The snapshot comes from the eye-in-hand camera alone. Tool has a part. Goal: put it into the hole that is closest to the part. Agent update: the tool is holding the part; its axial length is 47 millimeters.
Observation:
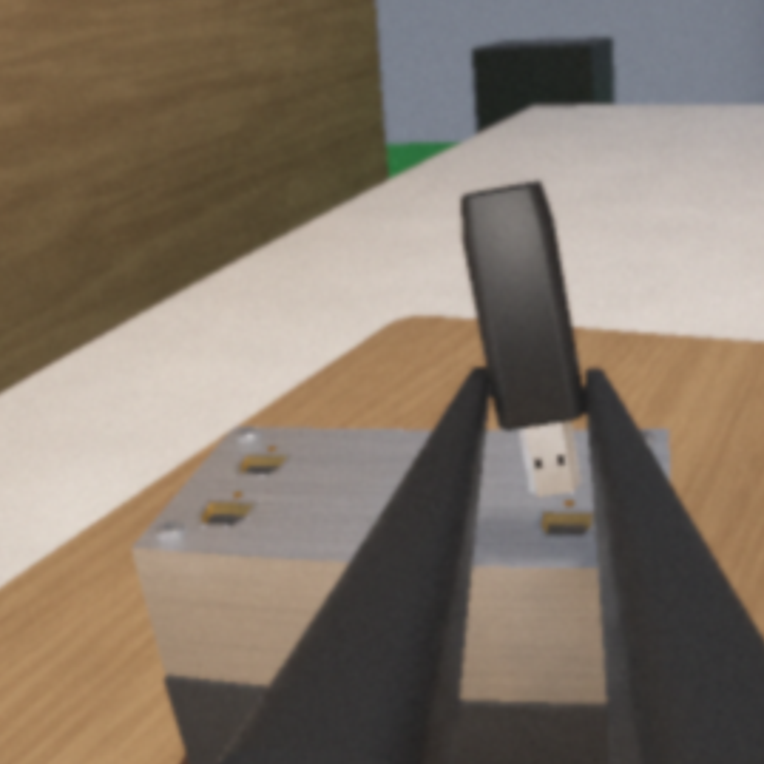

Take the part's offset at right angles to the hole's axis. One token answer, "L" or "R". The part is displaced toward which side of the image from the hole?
L
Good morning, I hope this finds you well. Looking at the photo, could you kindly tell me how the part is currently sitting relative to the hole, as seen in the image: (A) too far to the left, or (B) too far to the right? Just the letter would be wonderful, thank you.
A
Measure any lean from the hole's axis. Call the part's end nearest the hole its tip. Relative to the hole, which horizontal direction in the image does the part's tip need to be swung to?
Left
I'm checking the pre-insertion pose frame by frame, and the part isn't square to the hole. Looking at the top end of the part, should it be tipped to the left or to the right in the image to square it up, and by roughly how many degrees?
To the right, about 7°
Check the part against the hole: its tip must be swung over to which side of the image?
Left
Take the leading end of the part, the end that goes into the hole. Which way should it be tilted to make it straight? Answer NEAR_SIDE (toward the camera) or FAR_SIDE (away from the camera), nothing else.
FAR_SIDE
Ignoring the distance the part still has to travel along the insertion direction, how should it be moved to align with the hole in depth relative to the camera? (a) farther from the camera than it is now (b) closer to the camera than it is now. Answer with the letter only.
a
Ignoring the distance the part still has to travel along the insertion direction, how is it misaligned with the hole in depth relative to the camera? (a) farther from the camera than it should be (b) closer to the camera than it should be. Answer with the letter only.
b
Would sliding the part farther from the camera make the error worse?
No
